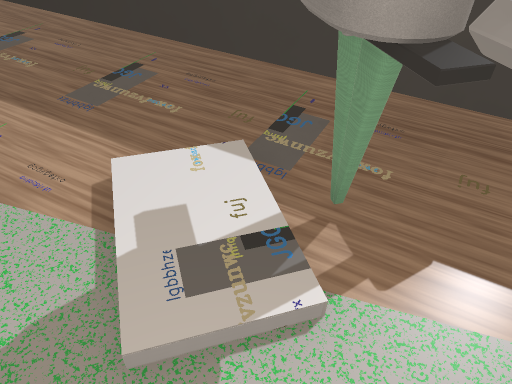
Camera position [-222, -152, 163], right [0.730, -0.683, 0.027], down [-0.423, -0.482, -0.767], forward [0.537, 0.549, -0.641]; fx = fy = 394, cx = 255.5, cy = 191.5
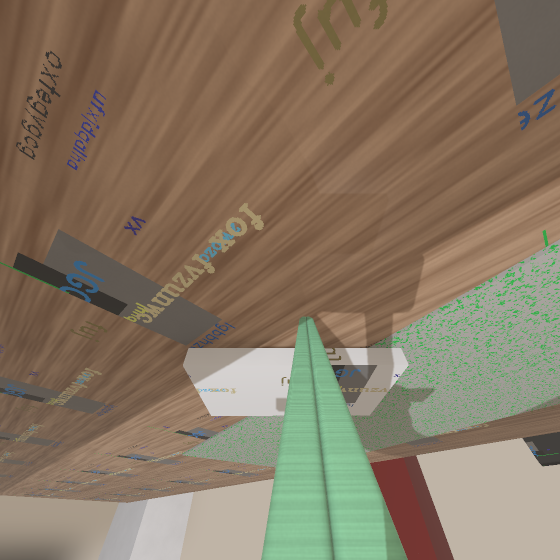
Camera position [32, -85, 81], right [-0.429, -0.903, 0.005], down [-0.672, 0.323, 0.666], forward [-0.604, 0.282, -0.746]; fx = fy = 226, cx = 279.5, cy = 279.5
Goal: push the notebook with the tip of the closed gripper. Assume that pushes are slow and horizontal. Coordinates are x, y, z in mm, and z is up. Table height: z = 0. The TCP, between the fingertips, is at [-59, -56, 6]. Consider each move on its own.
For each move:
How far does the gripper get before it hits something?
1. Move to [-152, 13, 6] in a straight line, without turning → About 36 mm
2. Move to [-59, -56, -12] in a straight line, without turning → About 7 mm
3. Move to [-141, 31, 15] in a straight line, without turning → About 39 mm
